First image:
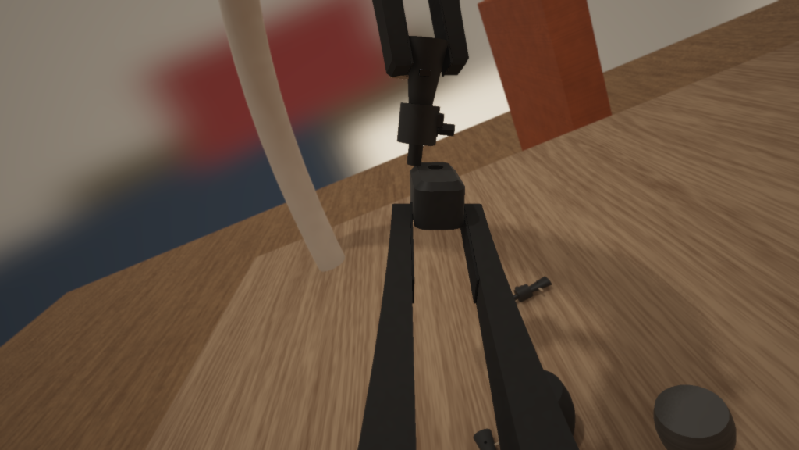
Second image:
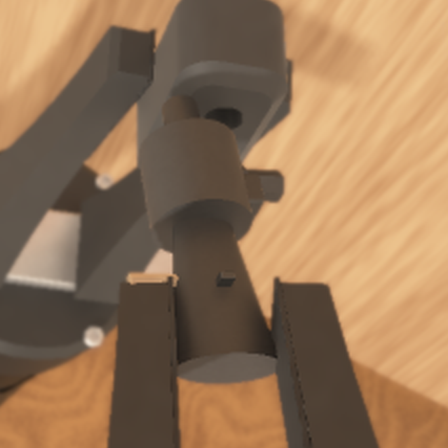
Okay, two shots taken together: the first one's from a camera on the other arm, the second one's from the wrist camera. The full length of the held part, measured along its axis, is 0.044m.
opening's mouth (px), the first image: (435, 167)
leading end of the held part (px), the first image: (413, 164)
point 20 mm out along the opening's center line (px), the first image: (436, 112)
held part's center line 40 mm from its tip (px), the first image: (426, 51)
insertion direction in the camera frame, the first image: [0.01, 0.94, 0.35]
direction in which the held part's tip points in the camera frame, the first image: [-0.10, 0.96, 0.26]
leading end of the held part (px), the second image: (179, 106)
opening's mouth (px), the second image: (223, 119)
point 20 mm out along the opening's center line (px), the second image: (227, 232)
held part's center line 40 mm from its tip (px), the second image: (223, 341)
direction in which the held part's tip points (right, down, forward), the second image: [-0.13, -0.86, 0.50]
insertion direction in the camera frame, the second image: [0.00, -0.89, 0.45]
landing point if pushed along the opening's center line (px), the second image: (179, 103)
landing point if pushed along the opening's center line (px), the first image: (413, 166)

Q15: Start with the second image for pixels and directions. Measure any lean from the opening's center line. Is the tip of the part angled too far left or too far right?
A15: Too far left

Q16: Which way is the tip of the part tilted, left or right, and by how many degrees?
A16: Left, 8 degrees

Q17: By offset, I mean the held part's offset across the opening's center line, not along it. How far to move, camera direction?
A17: 4.5 mm away from the camera.

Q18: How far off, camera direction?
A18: 4.5 mm too close to the camera.

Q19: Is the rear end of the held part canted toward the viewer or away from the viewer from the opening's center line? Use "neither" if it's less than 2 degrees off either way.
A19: toward

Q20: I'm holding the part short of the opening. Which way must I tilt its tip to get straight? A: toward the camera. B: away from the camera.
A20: A

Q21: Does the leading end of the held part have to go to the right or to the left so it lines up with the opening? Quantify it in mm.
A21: right, 6.7 mm

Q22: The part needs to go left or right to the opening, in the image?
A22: Right

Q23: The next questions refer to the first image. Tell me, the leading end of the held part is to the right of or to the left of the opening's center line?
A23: left

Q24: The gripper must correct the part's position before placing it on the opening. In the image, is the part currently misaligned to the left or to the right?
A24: To the left

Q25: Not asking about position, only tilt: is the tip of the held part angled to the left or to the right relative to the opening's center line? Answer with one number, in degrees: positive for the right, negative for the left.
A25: -6

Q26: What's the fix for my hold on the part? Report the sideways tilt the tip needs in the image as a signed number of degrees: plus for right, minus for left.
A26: 6°
